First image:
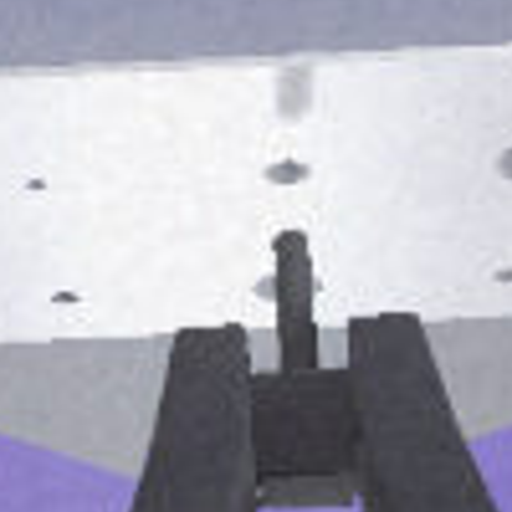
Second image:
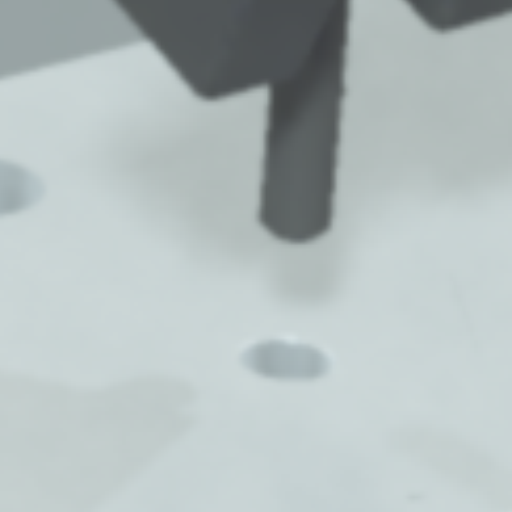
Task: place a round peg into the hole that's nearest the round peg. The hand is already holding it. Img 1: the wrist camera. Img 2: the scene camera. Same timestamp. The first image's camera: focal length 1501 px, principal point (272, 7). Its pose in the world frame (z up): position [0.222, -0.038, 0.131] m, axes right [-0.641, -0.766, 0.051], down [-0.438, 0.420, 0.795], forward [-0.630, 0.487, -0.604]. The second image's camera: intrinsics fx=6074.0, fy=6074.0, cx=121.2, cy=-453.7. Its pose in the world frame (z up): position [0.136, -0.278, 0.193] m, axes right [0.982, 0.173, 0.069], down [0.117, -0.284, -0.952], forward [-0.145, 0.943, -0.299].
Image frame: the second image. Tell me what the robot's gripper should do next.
It's lined up and straight, so slide it straight in.
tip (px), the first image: (290, 234)
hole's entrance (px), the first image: (286, 173)
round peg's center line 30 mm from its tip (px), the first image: (307, 484)
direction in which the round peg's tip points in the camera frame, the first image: [-0.05, -0.79, 0.60]
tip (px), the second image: (294, 232)
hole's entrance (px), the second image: (286, 358)
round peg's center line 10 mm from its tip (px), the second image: (307, 78)
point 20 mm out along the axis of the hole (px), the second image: (312, 52)
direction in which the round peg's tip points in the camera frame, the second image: [-0.07, 0.95, 0.30]
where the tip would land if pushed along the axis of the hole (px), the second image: (283, 356)
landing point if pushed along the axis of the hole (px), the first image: (286, 174)
